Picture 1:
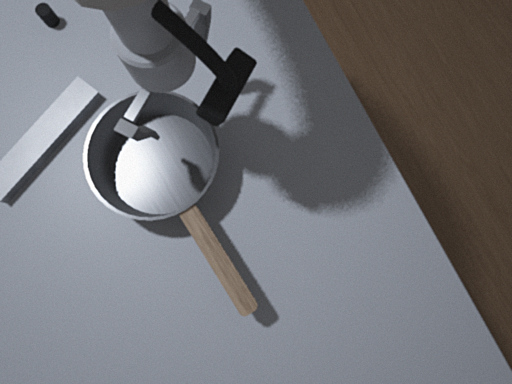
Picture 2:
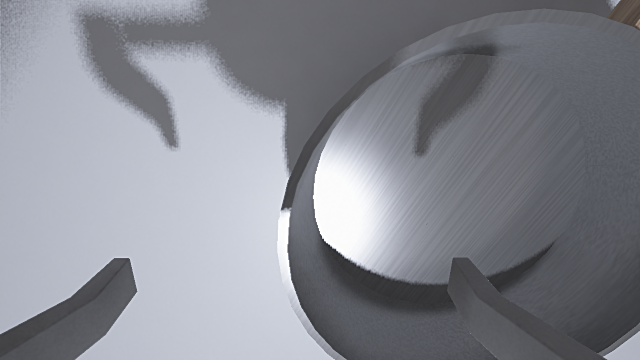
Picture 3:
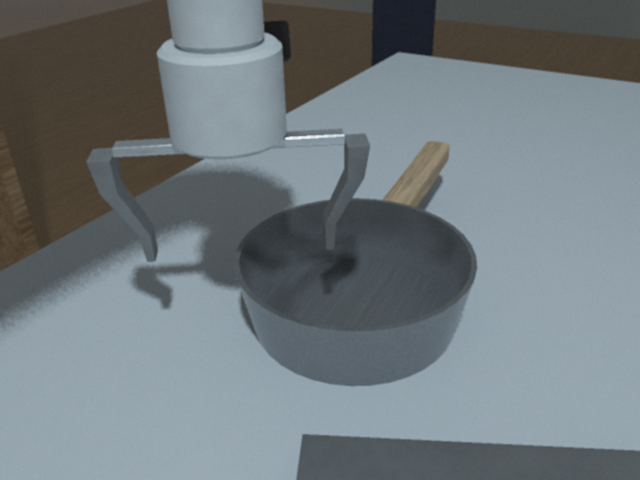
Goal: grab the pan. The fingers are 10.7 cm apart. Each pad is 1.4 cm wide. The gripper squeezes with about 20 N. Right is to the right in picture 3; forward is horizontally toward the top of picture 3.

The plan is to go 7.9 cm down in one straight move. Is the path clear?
No
